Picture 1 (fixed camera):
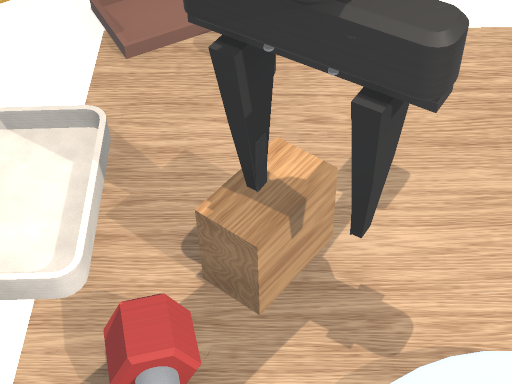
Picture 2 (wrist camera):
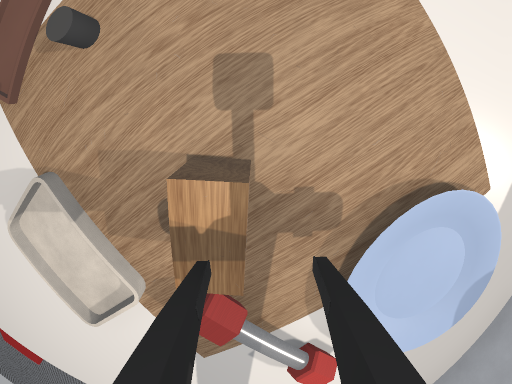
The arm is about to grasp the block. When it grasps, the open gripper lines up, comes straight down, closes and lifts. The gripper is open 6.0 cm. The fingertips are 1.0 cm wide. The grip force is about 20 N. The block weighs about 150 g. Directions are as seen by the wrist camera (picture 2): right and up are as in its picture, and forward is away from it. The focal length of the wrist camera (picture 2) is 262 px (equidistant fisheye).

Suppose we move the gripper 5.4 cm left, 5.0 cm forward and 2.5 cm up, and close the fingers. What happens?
A finger hits the block on the way in.

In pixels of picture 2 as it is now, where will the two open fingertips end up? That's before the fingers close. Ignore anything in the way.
(155, 215) and (228, 214)
